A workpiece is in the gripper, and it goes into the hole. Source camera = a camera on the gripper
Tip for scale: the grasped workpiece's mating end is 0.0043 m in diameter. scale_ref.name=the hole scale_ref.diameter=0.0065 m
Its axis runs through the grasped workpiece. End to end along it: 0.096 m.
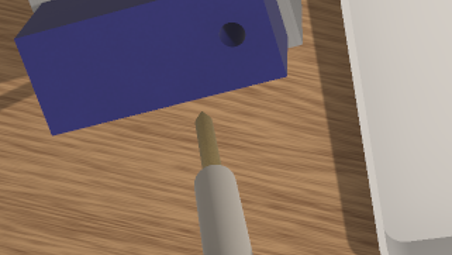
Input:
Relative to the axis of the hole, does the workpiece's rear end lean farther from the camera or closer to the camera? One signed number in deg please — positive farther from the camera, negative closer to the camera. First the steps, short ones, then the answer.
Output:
Tip at (201, 112)
50 mm back along its center line: (220, 213)
If it were straight, that would be at (178, 226)
The difference has a component of 18.6 px closer to the camera
At about 4.43 px/mm, that's 18.6 / 4.43 = 4.2 mm
Its rear end leans asin(4.2 / 50) = 5° that way, so its tip points farther from the camera
Answer: -5
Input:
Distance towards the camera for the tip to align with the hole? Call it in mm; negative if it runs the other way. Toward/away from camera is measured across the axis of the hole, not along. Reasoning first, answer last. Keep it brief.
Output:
Tip at (201, 112), hole at (232, 34)
Gap along the axis ≈ 2.5 mm
Pushed straight in, it lands at (202, 107)
Its miss has a component of 77.5 px farther from the camera
Scale that way ≈ 3.71 px/mm
Offset = 77.5 / 3.71 = 20.9 mm
Answer: 20.9
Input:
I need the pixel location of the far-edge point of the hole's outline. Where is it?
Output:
(229, 46)
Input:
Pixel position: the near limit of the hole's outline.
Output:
(234, 22)
